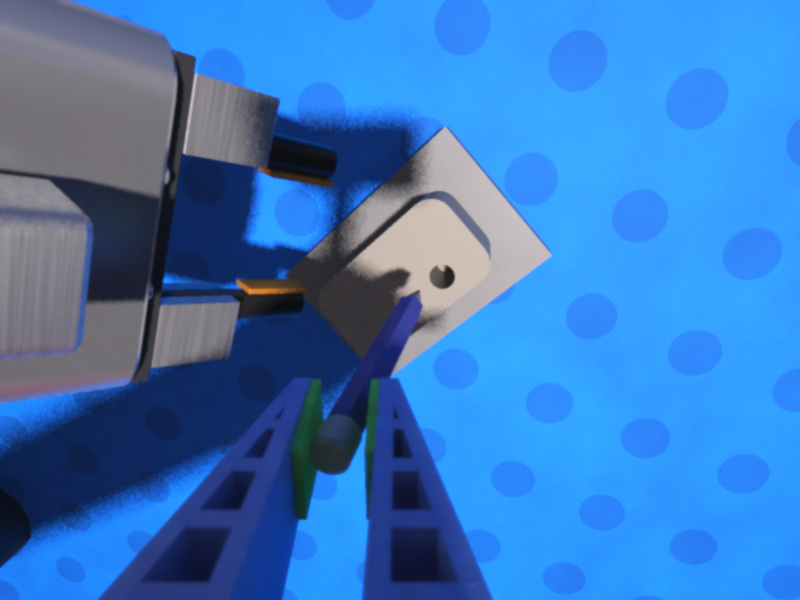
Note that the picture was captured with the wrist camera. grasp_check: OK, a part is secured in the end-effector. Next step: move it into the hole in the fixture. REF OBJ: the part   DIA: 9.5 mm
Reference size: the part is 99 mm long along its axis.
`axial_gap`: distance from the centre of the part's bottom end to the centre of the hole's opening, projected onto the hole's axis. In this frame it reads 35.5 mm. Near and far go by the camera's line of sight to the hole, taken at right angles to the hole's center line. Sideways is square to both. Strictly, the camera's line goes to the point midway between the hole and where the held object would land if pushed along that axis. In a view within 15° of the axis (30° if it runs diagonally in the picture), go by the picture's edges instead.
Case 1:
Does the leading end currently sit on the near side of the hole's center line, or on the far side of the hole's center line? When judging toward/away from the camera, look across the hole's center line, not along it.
Near side
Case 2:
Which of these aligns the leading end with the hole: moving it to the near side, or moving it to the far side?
Far side
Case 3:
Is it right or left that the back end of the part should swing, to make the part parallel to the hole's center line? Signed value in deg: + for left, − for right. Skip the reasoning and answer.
-1
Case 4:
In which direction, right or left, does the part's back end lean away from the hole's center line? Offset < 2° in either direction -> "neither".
neither
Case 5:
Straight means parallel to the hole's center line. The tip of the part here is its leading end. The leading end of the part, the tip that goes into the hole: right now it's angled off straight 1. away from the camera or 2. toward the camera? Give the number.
2
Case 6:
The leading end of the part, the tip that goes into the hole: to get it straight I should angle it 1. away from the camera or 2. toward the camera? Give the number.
1
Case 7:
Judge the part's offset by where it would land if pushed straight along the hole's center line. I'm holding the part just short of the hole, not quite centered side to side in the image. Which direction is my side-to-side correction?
Rightward.
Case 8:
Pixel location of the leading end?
(418, 291)
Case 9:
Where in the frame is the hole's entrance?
(442, 276)
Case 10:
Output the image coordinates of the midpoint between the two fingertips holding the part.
(347, 408)
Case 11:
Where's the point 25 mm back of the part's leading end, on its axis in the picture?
(404, 316)
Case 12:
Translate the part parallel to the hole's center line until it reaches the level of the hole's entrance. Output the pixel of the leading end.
(429, 267)
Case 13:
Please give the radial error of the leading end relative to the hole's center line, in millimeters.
7
